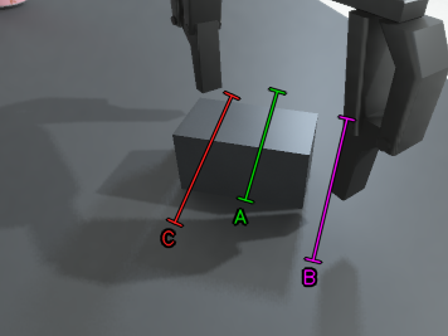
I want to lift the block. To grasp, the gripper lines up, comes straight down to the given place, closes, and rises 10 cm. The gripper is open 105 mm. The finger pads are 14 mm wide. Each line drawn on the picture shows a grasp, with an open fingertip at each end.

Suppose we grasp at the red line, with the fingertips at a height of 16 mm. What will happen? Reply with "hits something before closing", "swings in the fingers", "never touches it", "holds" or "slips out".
holds
